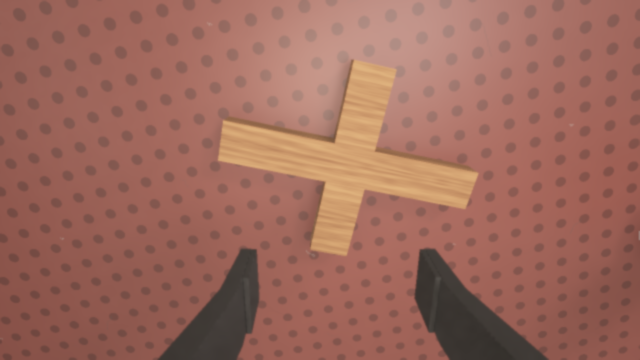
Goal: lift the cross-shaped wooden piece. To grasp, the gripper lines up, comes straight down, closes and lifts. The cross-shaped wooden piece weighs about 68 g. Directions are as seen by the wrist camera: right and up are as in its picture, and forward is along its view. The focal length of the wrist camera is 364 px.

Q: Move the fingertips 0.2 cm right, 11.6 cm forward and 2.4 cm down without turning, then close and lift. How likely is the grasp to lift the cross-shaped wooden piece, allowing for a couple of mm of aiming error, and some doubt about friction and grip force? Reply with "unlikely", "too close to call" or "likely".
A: unlikely

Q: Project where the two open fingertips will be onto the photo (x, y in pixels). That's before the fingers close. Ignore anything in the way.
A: [288, 266] and [375, 266]
